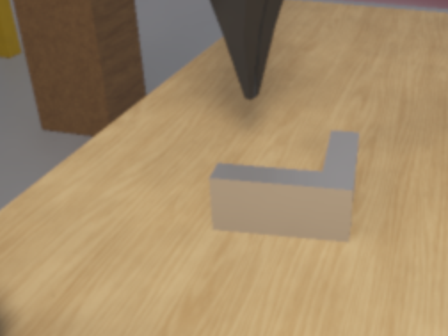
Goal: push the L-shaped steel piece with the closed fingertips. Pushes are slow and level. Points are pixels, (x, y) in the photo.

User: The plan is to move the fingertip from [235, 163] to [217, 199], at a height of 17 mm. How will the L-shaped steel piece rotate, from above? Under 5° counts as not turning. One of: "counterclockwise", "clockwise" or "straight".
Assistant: counterclockwise
